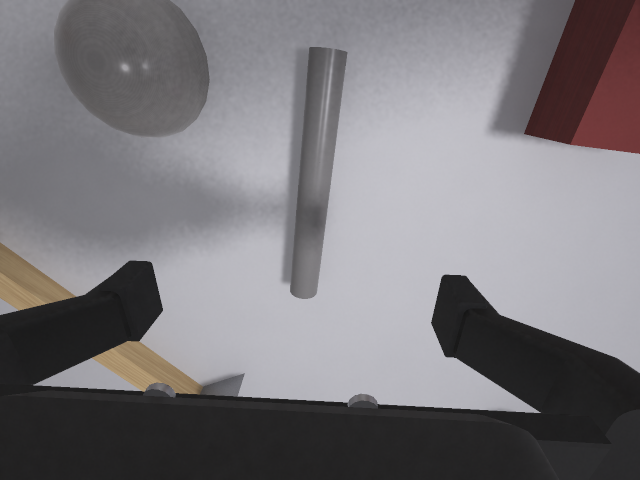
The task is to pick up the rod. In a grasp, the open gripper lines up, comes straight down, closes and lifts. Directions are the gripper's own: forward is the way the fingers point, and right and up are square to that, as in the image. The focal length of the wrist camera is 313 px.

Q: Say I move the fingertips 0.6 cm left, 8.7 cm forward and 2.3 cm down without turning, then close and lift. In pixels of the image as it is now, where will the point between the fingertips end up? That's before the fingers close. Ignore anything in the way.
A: (302, 241)

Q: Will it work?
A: Yes.
